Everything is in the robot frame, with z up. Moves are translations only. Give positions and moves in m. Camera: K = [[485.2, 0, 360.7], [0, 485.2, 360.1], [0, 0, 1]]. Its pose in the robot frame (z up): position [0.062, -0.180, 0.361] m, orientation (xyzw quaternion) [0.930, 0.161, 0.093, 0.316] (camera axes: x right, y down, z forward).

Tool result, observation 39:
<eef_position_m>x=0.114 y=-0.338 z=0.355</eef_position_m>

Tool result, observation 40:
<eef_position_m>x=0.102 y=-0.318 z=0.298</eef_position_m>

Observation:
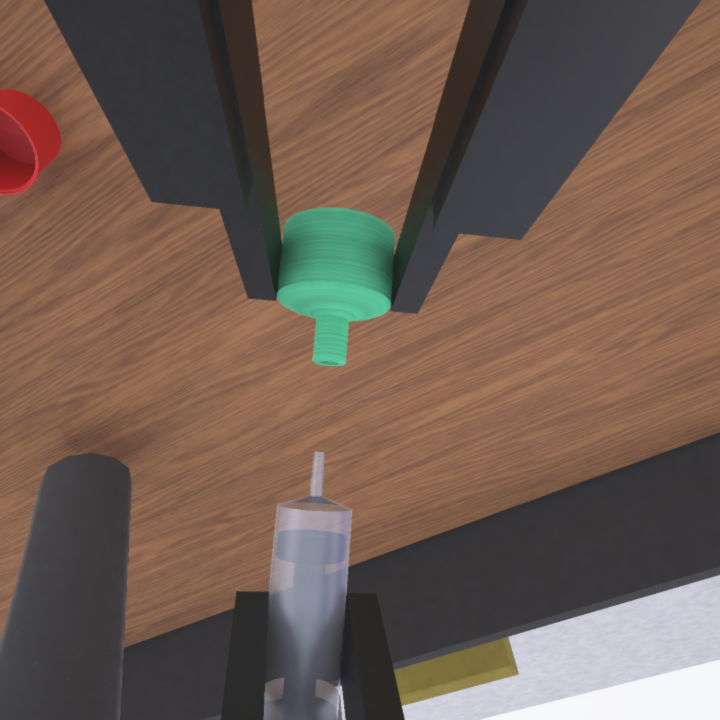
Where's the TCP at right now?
x=0.102 y=-0.318 z=0.298
